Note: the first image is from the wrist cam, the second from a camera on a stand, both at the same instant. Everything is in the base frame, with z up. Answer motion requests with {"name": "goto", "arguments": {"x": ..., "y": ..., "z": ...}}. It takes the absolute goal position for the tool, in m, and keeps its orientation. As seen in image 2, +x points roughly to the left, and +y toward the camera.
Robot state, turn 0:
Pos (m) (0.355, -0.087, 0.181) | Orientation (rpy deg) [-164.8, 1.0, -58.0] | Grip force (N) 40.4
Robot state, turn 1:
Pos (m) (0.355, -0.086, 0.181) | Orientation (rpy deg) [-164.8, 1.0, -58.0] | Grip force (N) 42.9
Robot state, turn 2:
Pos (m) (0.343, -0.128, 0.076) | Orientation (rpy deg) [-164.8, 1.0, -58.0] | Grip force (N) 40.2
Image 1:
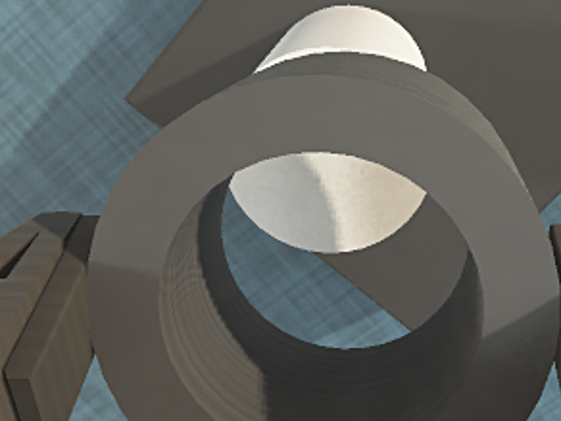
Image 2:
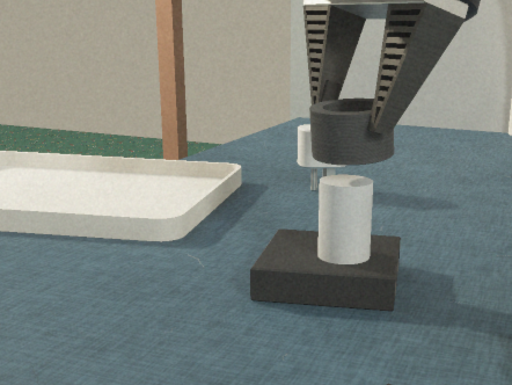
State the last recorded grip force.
40.2 N
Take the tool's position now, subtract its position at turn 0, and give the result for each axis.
(-0.012, -0.041, -0.105)
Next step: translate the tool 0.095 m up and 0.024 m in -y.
{"name": "goto", "arguments": {"x": 0.343, "y": -0.152, "z": 0.171}}
